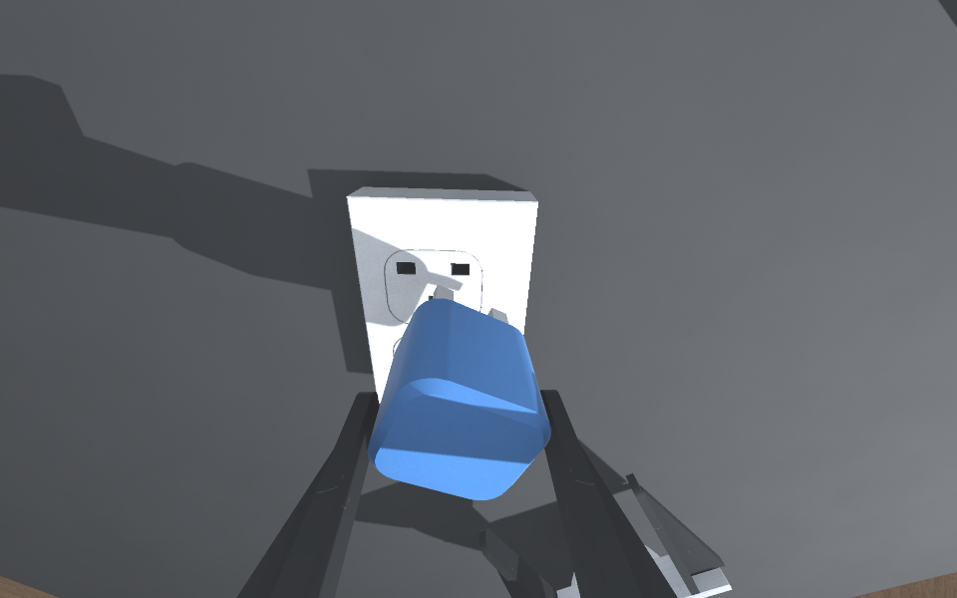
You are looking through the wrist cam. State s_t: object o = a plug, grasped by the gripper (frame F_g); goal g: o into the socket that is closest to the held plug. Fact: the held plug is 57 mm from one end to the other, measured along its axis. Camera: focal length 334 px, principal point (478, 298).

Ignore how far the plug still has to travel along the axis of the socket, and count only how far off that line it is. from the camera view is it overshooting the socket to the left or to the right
to the right
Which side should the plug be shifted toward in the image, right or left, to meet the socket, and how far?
Left, 12 mm
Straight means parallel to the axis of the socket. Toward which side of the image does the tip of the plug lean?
Left
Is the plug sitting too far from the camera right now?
Yes
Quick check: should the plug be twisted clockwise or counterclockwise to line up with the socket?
counterclockwise
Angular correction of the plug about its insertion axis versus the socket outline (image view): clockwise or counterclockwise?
counterclockwise
